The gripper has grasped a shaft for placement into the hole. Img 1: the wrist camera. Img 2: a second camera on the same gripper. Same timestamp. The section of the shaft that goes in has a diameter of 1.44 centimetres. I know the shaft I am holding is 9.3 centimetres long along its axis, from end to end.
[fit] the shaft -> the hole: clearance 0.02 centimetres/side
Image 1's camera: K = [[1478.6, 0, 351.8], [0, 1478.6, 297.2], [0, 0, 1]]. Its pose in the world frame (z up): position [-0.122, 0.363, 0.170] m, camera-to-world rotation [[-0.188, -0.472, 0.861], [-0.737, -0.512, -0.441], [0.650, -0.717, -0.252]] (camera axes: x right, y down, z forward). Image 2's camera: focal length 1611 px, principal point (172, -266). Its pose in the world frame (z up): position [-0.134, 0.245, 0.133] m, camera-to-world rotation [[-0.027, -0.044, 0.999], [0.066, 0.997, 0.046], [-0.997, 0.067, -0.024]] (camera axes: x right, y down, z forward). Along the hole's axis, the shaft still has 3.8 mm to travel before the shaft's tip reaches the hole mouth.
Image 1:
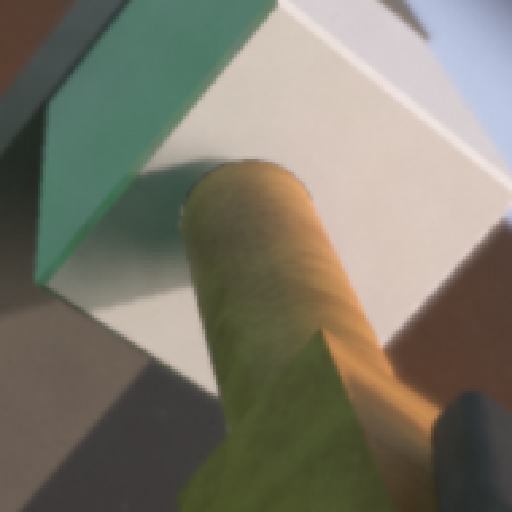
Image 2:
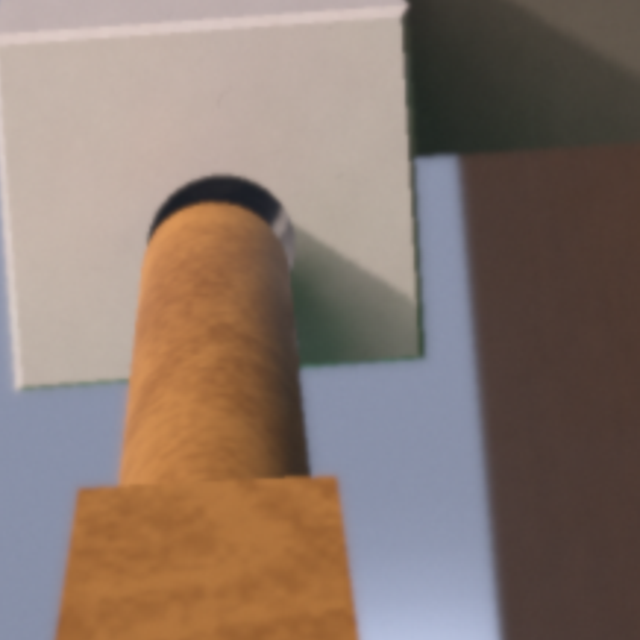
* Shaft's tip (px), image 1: (247, 224)
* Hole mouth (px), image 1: (247, 222)
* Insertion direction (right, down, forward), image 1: [-0.16, -0.45, 0.88]
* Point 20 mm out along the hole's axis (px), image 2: (235, 339)
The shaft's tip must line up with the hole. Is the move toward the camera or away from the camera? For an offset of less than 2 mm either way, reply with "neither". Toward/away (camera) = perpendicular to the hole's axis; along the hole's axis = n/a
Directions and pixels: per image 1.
neither
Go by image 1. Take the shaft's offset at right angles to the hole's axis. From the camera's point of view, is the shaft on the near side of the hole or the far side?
The near side.
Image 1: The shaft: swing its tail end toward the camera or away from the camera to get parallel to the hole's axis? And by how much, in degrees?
2° away
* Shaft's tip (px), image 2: (215, 274)
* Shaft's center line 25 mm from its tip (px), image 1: (282, 323)
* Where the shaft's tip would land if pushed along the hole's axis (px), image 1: (244, 210)
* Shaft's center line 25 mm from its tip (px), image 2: (215, 405)
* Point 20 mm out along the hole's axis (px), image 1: (266, 305)
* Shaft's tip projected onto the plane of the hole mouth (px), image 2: (213, 258)
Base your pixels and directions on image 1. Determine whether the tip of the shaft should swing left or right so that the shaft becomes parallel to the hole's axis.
Right
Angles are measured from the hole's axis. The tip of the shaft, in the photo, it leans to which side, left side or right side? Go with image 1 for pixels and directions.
left
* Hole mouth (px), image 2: (221, 246)
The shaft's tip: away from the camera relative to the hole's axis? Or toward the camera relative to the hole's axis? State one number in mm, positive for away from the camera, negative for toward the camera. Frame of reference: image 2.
1
